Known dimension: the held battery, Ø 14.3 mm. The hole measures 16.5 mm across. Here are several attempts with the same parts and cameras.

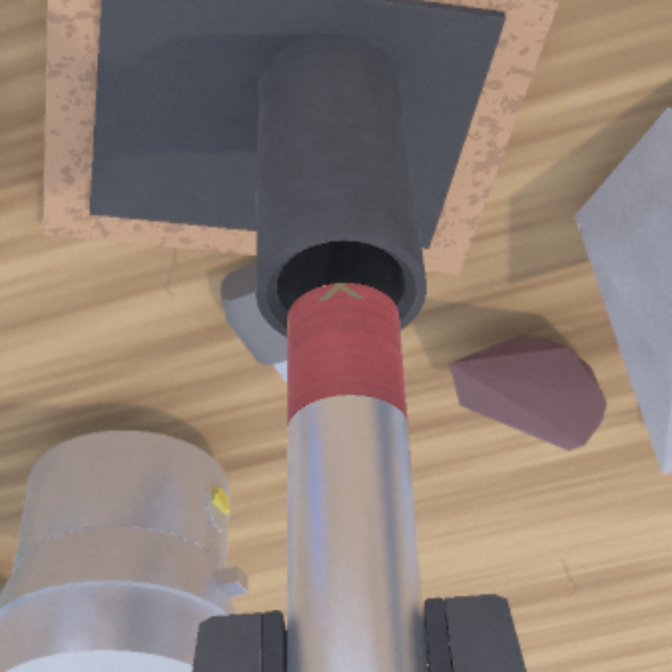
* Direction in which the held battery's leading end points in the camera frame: [-0.04, -0.72, 0.69]

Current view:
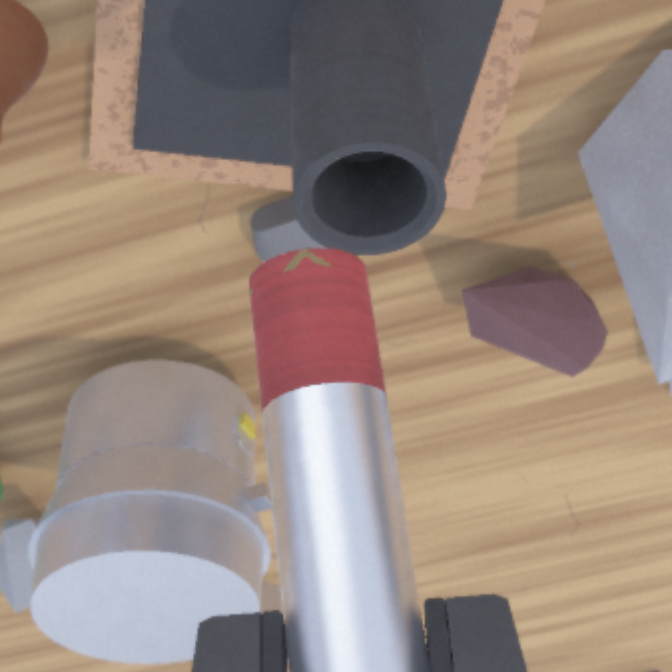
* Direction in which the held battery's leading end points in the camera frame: [-0.14, -0.86, 0.49]

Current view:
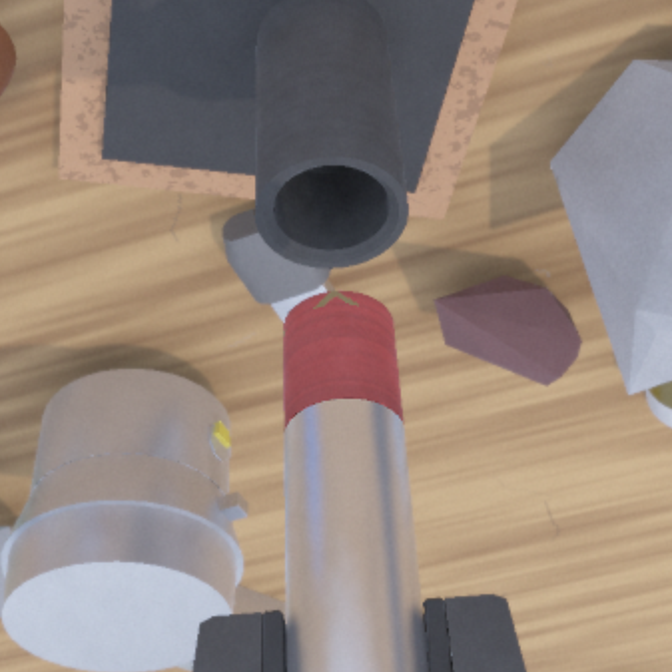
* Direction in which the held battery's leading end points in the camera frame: [-0.05, -0.69, 0.72]

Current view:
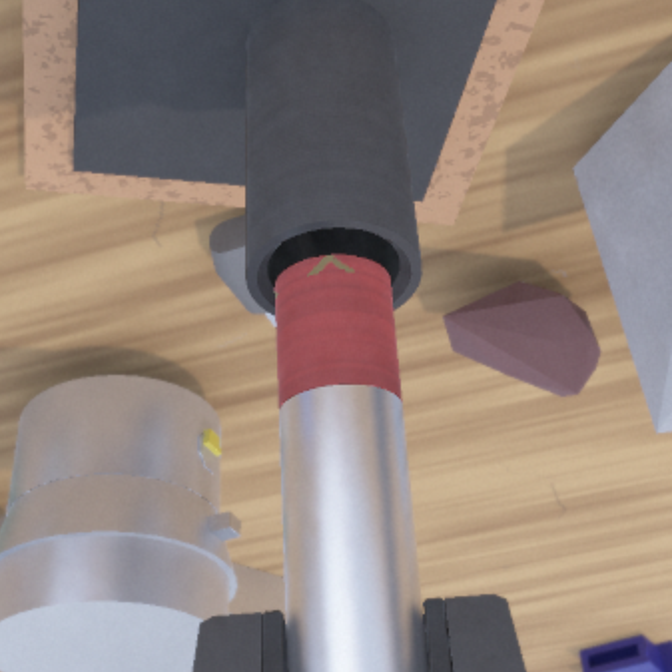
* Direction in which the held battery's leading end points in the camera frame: [-0.07, -0.83, 0.55]

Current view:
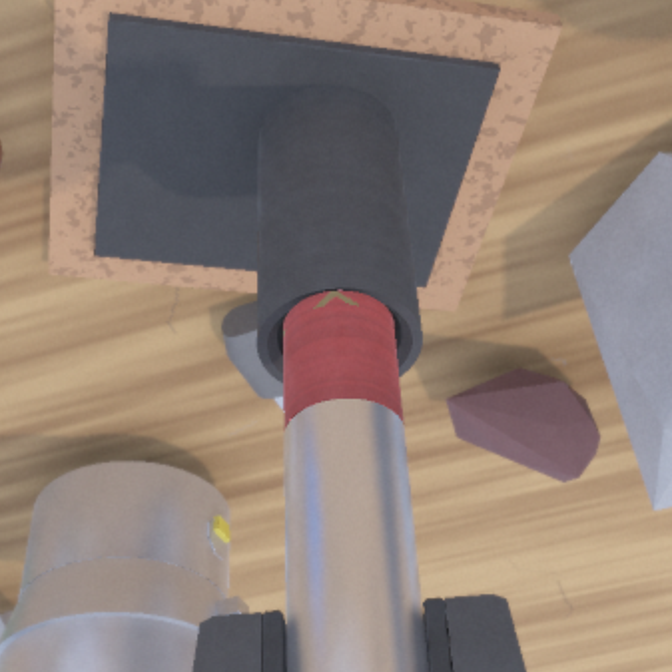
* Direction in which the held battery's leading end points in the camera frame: [-0.05, -0.69, 0.72]

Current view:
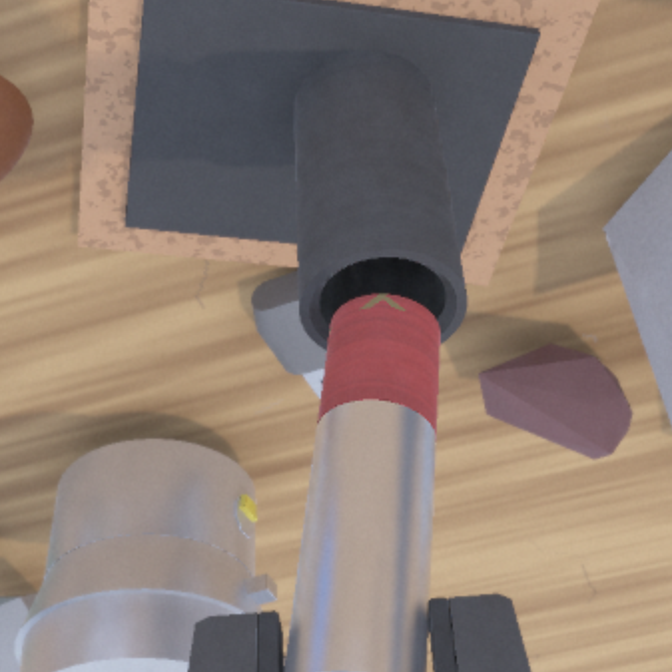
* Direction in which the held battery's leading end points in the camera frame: [0.08, -0.68, 0.73]

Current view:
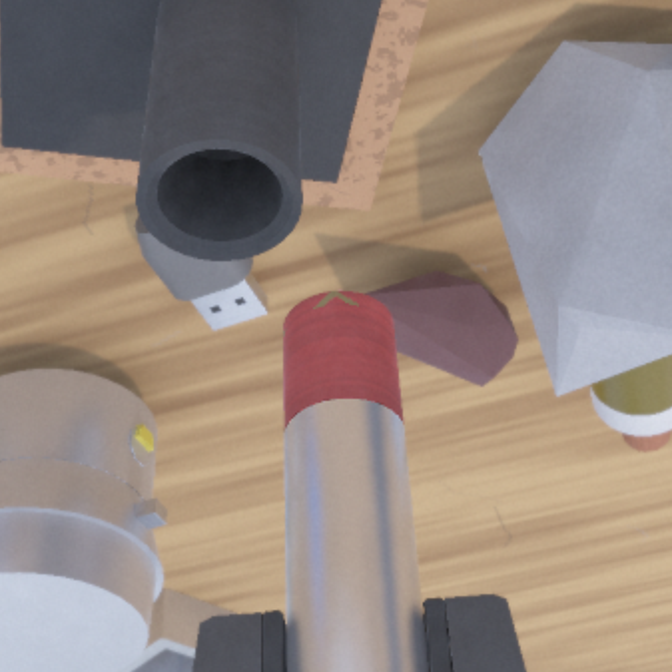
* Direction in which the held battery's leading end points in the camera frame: [-0.05, -0.69, 0.72]

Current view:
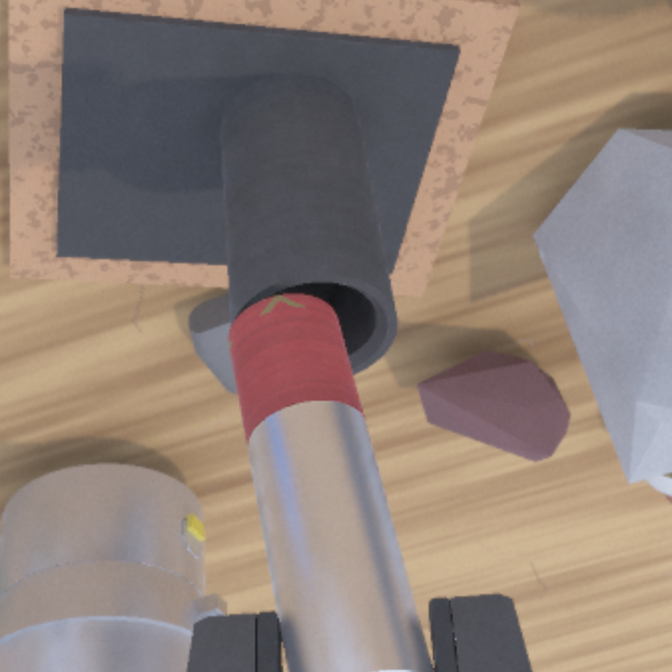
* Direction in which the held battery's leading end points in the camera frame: [-0.21, -0.68, 0.70]
